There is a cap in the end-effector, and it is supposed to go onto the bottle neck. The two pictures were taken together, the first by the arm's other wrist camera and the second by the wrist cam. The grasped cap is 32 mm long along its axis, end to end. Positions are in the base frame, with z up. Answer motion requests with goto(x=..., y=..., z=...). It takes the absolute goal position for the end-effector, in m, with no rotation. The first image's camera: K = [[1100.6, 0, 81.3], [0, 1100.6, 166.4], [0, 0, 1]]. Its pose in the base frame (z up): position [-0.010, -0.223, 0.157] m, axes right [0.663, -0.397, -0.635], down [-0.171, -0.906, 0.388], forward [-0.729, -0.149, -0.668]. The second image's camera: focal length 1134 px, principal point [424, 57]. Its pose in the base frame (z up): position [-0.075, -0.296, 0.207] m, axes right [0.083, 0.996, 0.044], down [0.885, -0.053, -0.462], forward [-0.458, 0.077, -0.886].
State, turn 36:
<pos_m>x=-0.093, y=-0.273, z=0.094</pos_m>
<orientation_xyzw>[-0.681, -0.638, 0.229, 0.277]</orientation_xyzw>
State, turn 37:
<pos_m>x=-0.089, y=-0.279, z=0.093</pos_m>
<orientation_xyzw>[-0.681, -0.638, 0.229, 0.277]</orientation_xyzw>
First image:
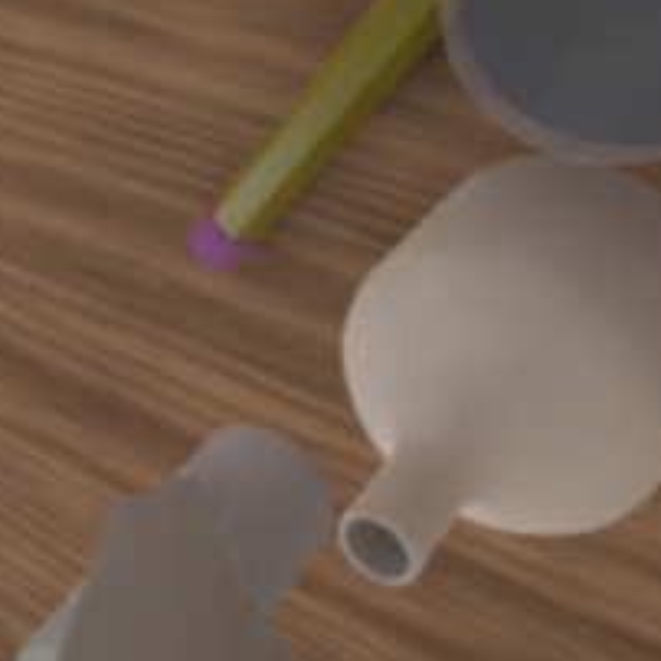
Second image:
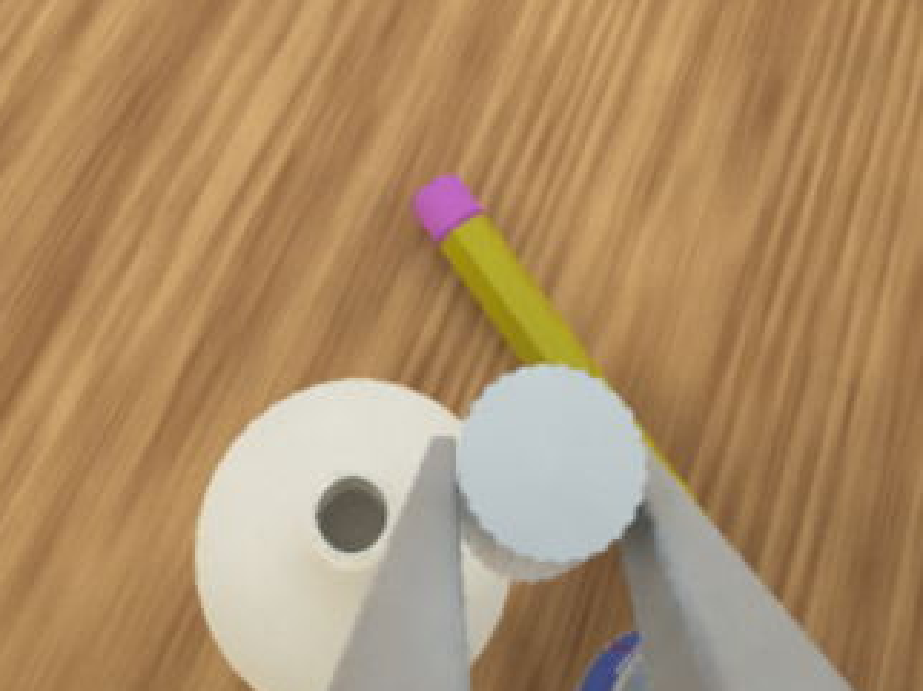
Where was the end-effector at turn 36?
x=-0.093, y=-0.273, z=0.094

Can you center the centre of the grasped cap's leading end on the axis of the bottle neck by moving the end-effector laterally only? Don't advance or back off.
goto(x=-0.091, y=-0.297, z=0.093)

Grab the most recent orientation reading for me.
[-0.681, -0.638, 0.229, 0.277]

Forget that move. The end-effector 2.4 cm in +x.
goto(x=-0.065, y=-0.279, z=0.093)
